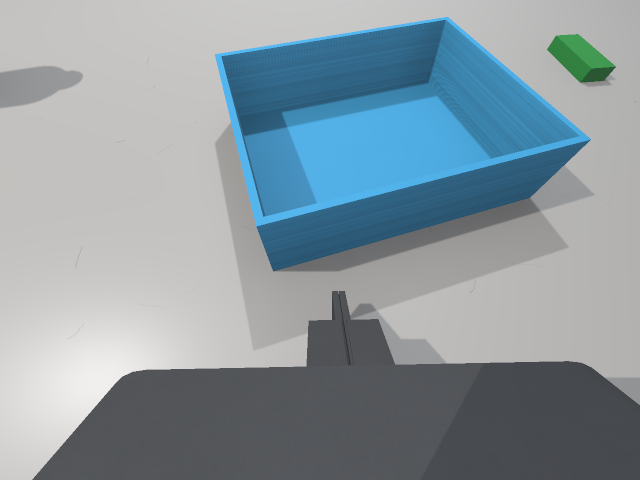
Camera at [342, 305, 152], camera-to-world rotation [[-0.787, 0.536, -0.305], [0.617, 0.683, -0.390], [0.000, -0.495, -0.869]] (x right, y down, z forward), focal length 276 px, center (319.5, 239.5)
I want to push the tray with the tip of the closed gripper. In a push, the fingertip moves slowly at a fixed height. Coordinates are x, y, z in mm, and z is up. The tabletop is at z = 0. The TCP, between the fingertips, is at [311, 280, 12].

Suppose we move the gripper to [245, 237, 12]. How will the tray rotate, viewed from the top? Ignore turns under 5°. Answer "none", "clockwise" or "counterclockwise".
none
